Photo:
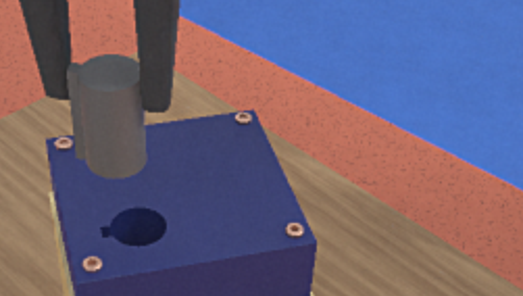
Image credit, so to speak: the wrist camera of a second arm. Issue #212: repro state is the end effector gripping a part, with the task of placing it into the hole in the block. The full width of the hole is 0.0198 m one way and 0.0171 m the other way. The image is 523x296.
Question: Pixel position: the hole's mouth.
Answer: [138, 226]
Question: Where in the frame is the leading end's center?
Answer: [116, 159]
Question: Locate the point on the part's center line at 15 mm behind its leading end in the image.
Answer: [113, 115]
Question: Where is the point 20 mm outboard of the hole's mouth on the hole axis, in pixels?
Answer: [135, 175]
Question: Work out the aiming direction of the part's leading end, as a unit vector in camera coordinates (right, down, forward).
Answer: [-0.03, 0.69, 0.72]
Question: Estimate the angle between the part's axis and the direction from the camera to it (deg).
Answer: 51
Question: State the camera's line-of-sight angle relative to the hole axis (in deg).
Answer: 47
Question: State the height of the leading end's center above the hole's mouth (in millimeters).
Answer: 26.8
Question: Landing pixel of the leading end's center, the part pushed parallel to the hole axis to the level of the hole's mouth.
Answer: [121, 229]
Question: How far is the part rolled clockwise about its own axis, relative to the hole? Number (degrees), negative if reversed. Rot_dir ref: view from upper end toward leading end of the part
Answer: 26
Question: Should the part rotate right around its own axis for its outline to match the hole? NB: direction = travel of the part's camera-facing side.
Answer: Yes
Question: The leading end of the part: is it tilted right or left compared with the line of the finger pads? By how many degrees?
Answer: 0°
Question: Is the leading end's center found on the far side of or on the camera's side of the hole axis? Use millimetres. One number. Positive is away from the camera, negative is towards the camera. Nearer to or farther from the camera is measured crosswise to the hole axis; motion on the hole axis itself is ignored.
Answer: -0.7
